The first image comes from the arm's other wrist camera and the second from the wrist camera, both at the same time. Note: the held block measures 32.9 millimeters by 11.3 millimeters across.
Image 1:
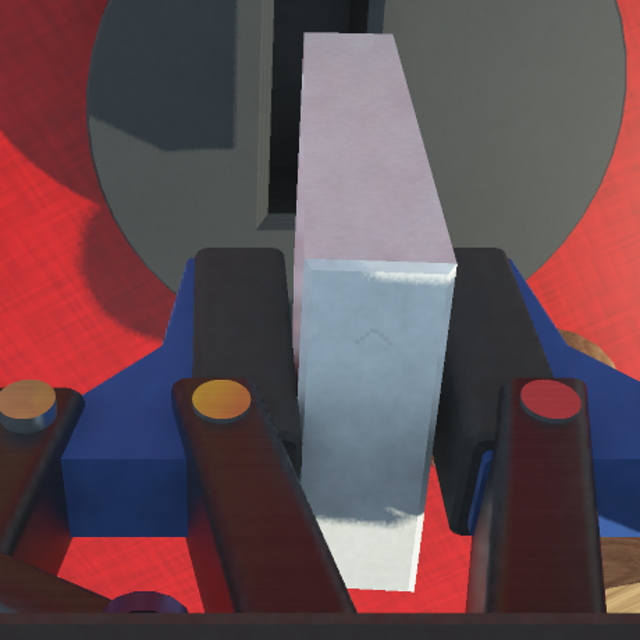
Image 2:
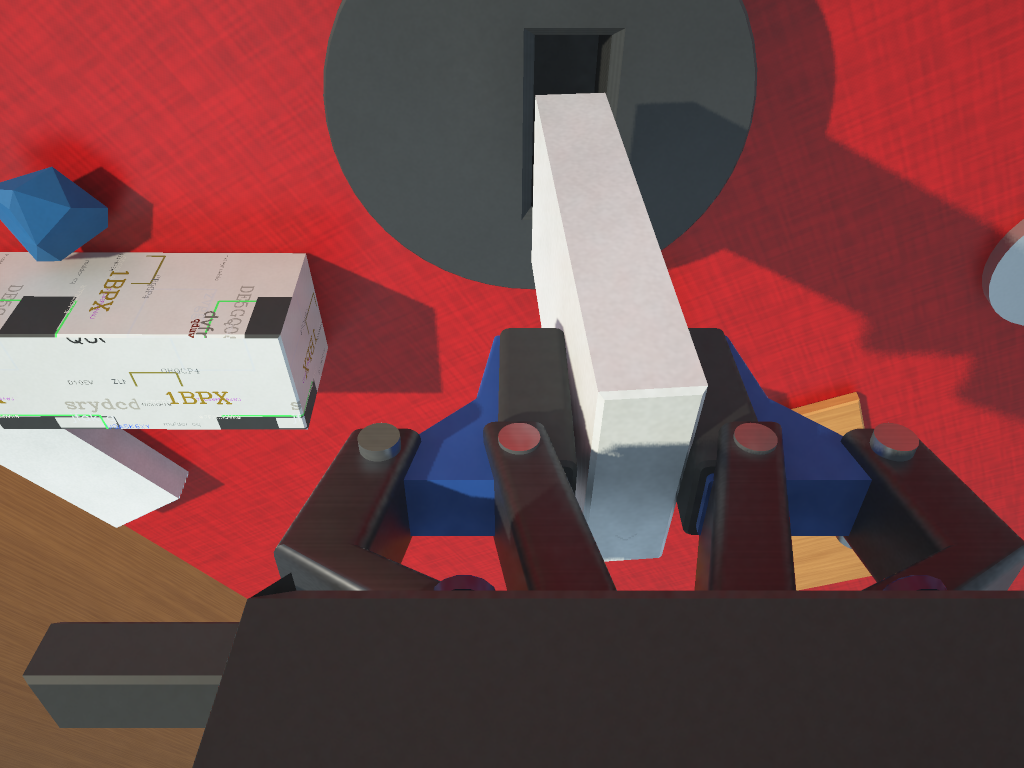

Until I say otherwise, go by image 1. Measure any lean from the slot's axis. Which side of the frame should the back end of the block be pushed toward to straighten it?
Right

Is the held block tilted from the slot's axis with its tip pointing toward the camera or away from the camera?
Away

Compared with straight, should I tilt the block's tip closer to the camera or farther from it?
Closer to the camera.

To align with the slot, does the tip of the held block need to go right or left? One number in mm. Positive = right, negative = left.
-1.5

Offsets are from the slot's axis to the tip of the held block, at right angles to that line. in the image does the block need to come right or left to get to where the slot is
left

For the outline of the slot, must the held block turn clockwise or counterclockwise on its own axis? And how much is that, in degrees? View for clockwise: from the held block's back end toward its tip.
0°
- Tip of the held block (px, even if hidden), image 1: [340, 153]
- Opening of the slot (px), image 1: [317, 111]
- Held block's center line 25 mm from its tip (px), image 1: [346, 231]
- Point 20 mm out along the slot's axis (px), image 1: [330, 160]
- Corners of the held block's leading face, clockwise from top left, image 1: [308, 36], [387, 37], [368, 259], [298, 256]
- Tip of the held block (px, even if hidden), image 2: [564, 182]
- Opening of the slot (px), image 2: [568, 133]
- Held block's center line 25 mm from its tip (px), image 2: [584, 270]
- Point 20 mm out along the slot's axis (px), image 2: [574, 189]
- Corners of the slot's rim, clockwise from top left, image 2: [535, 39], [613, 39], [596, 211], [531, 211]
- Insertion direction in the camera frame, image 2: [0.00, -0.72, 0.69]
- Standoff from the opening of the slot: 17.5 mm
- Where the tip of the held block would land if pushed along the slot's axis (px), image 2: [560, 133]
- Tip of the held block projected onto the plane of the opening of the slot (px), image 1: [327, 111]
